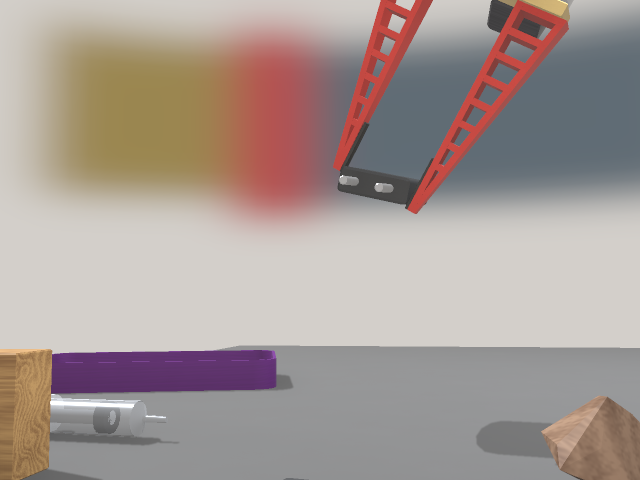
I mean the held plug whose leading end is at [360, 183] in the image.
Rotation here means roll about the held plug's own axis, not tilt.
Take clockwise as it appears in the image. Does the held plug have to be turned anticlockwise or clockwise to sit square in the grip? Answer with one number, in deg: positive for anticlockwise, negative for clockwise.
-17

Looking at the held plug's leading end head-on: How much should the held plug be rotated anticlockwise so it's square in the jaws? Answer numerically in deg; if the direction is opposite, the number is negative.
-17

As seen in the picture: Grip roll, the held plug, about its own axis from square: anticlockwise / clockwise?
Anticlockwise

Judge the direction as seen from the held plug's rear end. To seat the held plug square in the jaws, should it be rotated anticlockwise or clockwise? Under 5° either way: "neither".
Anticlockwise
